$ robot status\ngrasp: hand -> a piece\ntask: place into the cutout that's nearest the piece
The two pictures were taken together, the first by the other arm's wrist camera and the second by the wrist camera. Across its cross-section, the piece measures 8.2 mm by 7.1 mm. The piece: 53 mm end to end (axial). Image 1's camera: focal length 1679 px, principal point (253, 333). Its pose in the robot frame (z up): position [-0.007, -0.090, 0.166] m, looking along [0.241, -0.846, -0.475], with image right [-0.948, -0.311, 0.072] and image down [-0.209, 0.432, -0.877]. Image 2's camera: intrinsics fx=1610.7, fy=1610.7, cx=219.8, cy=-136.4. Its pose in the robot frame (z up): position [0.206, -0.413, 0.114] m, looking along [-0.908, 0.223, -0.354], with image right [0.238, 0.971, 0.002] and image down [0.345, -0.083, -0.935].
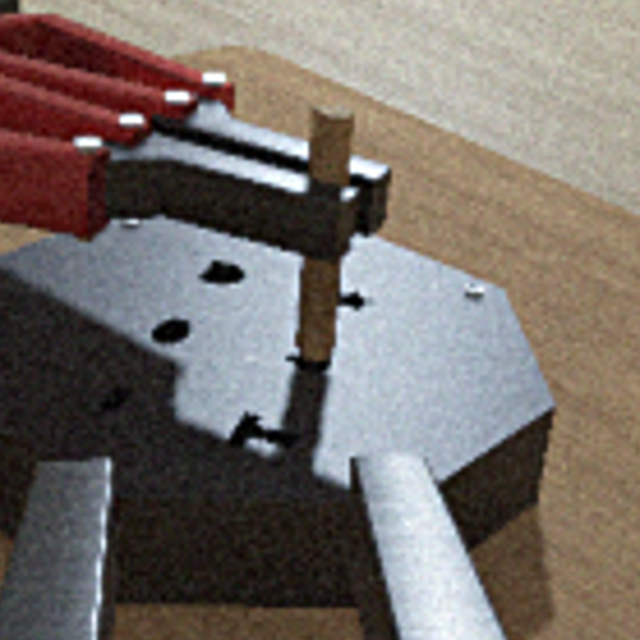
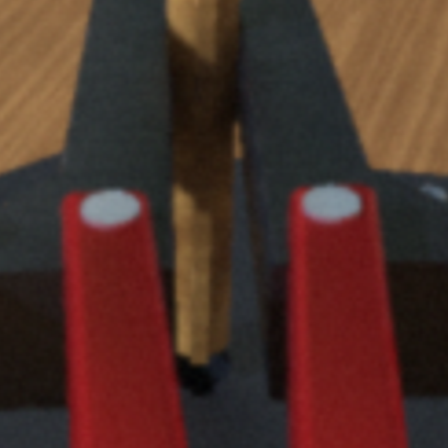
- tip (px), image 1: (316, 353)
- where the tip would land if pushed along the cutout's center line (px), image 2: (197, 357)
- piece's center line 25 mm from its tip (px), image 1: (325, 243)
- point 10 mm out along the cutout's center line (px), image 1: (316, 319)
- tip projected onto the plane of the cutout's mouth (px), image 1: (315, 364)
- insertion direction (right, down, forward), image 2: [0.00, 0.94, 0.35]
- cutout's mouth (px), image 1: (311, 362)

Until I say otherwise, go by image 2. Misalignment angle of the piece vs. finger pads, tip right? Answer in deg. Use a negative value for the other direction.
-1

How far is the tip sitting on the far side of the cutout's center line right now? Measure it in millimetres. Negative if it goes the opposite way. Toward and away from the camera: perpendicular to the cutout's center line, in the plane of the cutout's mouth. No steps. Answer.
1.1

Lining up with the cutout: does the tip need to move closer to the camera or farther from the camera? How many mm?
1.1 mm closer

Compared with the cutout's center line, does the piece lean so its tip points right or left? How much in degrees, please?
1 degree left

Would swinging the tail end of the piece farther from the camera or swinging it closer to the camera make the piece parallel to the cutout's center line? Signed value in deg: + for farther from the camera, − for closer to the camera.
1
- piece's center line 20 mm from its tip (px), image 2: (200, 182)
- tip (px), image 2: (197, 338)
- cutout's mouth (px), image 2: (194, 364)
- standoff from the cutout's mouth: 2.7 mm
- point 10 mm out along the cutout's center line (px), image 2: (193, 288)

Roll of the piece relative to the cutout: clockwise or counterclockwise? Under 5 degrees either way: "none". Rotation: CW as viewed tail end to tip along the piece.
clockwise

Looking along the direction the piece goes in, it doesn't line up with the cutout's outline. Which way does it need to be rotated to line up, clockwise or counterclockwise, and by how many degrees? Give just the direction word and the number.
counterclockwise 11
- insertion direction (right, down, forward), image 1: [-0.07, 0.88, 0.47]

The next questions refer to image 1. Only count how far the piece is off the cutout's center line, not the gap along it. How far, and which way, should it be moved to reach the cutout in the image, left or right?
0.9 mm left

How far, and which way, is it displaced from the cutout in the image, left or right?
0.9 mm right
